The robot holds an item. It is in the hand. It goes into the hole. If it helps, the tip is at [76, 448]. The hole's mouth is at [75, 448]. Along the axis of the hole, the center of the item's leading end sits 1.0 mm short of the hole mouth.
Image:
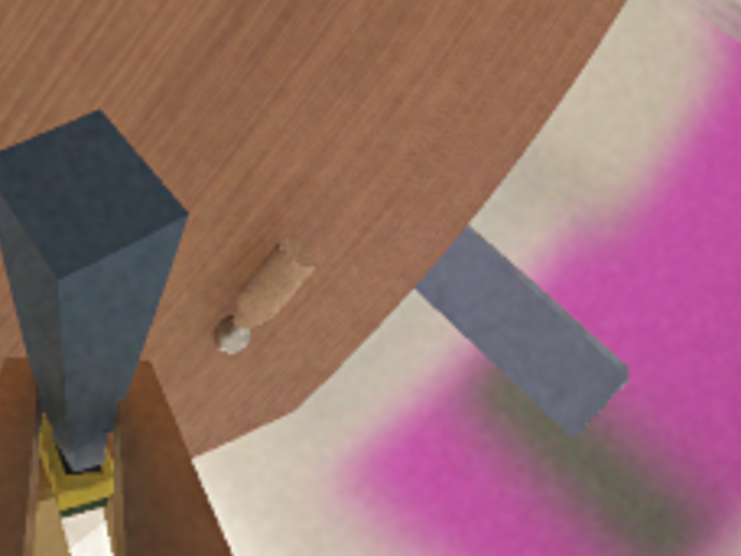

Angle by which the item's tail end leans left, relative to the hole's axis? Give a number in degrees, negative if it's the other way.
1

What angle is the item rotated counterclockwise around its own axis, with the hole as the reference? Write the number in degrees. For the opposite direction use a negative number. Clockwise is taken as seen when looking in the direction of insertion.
13

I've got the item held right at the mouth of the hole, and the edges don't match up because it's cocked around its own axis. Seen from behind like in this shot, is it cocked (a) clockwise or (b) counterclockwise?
b

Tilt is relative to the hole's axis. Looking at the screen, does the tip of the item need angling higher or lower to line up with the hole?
Higher

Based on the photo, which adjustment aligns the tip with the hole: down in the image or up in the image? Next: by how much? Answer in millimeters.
0 mm
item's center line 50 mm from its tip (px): [79, 276]
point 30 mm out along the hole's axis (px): [84, 384]
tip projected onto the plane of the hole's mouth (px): [76, 450]
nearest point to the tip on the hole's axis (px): [75, 447]
